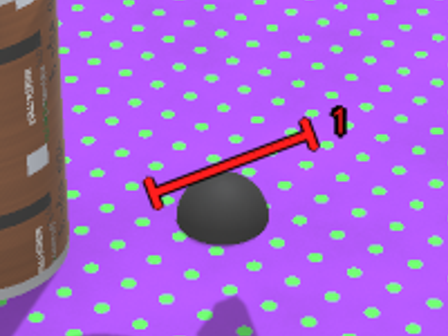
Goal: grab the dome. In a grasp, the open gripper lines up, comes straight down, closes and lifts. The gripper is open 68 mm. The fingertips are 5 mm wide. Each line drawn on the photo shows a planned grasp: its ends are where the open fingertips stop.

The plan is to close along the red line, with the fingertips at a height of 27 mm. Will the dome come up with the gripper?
No.
